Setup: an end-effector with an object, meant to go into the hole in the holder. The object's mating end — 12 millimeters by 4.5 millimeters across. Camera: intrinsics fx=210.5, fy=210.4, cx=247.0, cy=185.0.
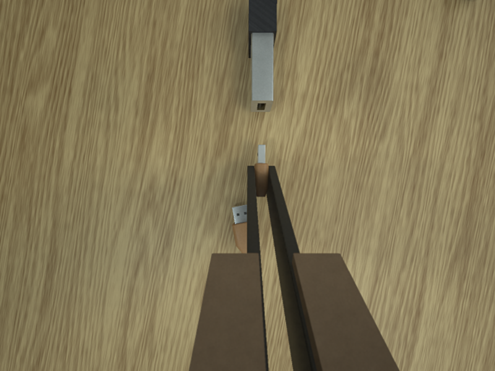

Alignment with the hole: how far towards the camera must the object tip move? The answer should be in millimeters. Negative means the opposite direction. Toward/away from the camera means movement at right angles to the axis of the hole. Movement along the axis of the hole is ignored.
0.3
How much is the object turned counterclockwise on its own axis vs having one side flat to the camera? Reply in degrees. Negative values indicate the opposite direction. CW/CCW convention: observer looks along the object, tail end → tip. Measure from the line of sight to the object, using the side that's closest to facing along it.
-4
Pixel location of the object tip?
(261, 146)
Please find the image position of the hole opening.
(261, 106)
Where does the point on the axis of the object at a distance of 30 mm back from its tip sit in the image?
(260, 191)
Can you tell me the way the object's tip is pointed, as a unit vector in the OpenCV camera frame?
[0.00, -1.00, -0.02]
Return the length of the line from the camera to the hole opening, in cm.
14.8 cm
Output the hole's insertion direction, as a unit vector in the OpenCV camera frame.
[0.00, -1.00, -0.02]
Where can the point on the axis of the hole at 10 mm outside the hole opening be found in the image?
(261, 122)
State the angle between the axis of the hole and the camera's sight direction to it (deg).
71 degrees
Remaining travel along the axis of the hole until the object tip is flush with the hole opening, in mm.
25.8 mm
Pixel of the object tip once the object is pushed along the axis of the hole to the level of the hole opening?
(261, 106)
